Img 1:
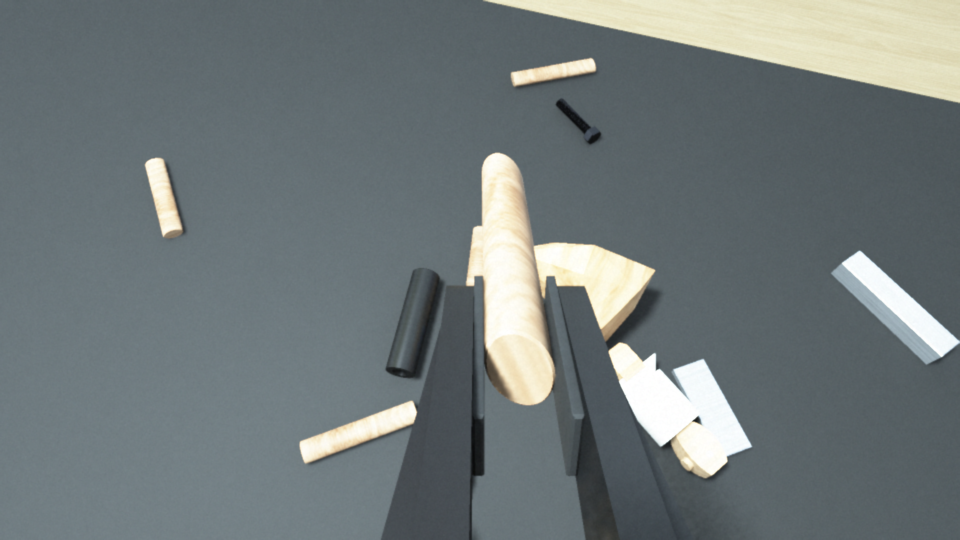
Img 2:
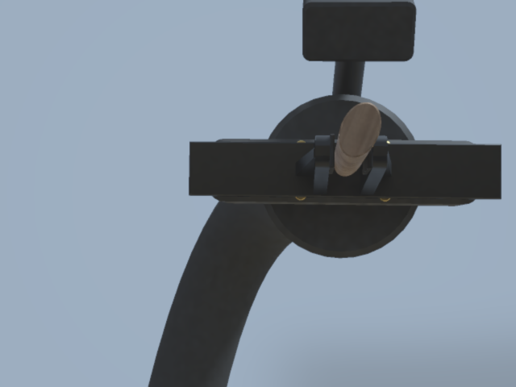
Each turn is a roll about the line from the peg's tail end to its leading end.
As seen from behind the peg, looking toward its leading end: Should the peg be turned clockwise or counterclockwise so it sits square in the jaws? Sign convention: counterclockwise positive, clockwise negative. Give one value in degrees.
-22
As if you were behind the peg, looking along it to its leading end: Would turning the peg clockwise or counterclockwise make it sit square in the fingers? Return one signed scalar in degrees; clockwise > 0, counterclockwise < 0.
+22
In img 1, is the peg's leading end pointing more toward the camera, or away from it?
away
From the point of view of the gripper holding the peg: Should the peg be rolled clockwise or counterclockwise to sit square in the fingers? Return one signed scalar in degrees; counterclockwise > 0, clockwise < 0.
-22
